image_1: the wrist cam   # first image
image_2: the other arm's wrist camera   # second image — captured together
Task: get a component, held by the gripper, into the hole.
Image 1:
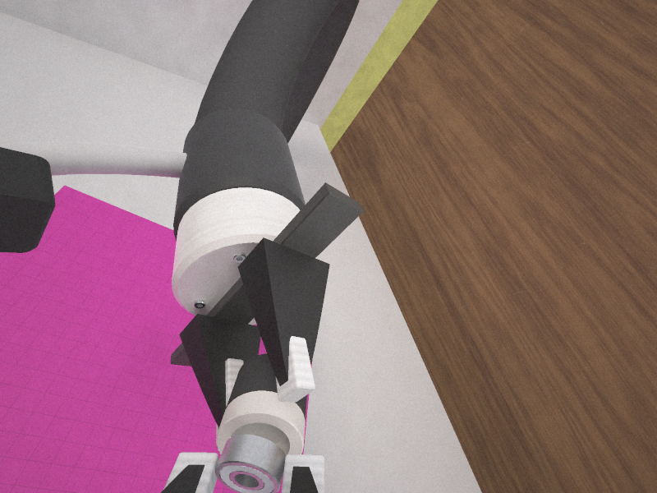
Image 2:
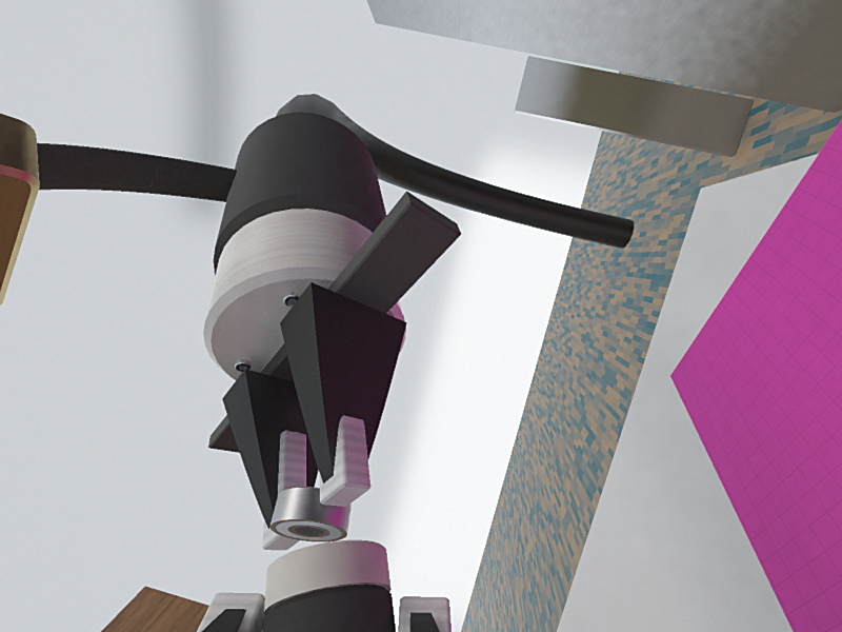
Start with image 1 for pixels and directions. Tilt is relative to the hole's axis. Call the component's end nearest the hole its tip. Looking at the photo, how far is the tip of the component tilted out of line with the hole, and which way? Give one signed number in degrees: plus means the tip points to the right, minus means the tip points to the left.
7°
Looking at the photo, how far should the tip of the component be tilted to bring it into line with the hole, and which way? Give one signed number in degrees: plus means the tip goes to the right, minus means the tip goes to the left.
-7°
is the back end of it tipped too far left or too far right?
left
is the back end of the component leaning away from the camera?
yes
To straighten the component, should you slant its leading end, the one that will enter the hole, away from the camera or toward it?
away
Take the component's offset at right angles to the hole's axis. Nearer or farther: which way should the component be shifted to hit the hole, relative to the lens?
Farther
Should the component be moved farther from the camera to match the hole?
Yes
